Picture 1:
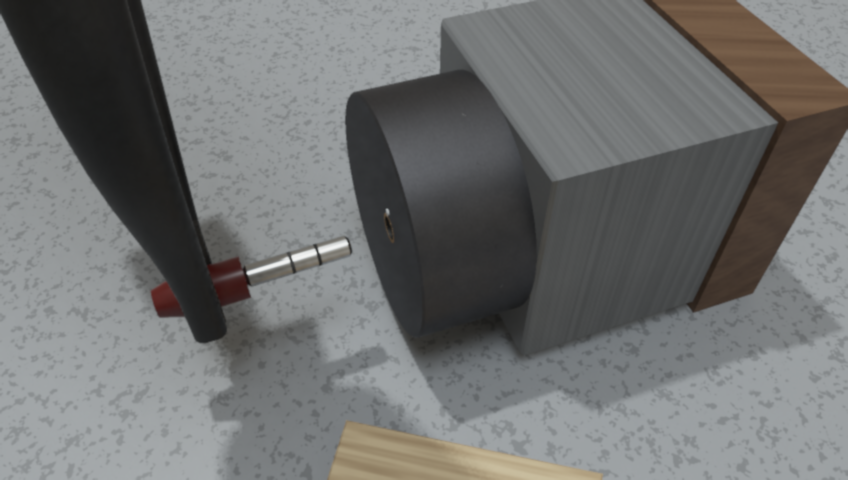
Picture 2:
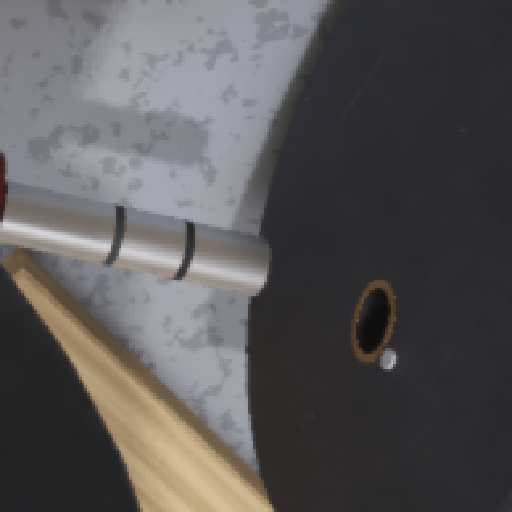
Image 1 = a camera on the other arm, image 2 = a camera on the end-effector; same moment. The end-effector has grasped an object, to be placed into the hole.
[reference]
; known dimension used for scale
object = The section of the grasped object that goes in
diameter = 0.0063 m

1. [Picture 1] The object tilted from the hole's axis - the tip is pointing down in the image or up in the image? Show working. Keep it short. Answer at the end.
Tip at x=349, y=245
50 mm back along its center line: x=170, y=299
If it were straight, that would be at x=168, y=293
The difference has a component of 6.5 px down in the image
At about 3.76 px/mm, that's 6.5 / 3.76 = 1.7 mm
Its tail end leans asin(1.7 / 50) = 2° that way, so its tip points up in the image
Answer: Up
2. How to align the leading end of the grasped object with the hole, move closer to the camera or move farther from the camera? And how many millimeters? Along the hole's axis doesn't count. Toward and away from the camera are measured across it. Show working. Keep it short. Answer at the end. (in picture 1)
Picture 1: tip at x=349, y=245, hole at x=389, y=228
Picture 2: tip at x=266, y=268, hole at x=373, y=320
Let g be the gap along the axis, d the offset away from picture 1's camera, and s the offset downward in picture 1
s ≈ 1.8 mm
In picture 1 it looks 11.9 mm out along the axis: 0.98 g + 0.19 d = 11.9
In picture 2 it looks -2.8 mm across the axis (down is positive): -0.96 d + 0.27 s = -2.8
Solving: g = 11.5 mm, d = 3.4 mm
Answer: Closer, 3.4 mm
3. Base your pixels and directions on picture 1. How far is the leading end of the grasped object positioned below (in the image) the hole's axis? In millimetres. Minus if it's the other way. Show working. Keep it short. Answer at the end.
Tip at x=349, y=245, hole at x=389, y=228
Gap along the axis ≈ 11.5 mm
Pushed straight in, it lands at x=388, y=234
Its miss has a component of 6.4 px down in the image
Scale that way ≈ 3.53 px/mm
Offset = 6.4 / 3.53 = 1.8 mm
Answer: 1.8
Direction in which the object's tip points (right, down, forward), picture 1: [0.93, -0.29, 0.23]
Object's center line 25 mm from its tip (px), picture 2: x=36, y=218
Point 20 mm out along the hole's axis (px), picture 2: x=192, y=279
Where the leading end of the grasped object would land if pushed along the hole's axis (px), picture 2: x=367, y=292
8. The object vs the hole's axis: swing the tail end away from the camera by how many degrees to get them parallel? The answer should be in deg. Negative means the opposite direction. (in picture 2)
-2
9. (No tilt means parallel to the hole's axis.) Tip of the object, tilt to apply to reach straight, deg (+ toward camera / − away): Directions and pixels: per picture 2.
-2°
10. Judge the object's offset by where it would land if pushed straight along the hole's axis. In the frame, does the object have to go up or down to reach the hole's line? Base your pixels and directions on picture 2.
It has to go down in the frame.
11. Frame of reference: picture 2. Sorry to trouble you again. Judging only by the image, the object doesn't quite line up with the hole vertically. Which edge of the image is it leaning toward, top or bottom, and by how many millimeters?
Top, 2.8 mm
